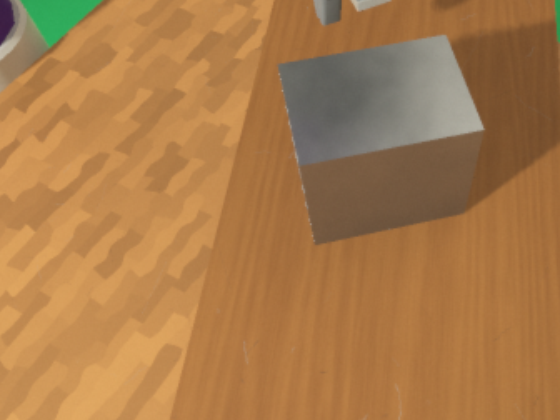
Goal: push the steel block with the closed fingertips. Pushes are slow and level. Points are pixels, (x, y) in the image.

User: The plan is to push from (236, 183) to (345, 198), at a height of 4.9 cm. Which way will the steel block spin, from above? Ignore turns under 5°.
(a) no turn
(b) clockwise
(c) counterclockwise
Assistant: c
